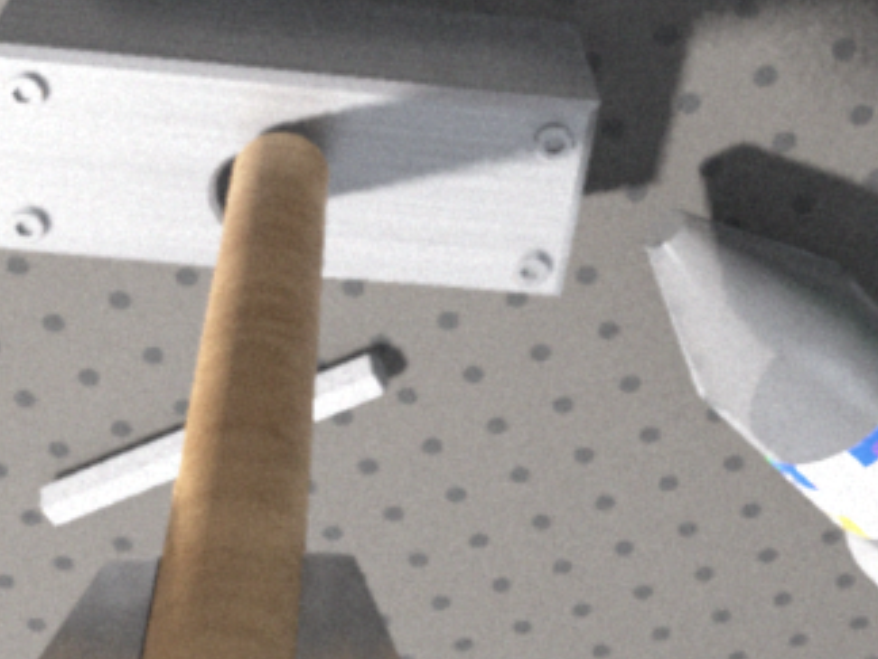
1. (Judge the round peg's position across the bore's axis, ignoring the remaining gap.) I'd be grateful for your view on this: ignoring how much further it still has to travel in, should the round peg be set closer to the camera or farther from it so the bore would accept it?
farther
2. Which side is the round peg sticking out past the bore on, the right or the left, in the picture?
right
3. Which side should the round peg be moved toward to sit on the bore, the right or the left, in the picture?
left
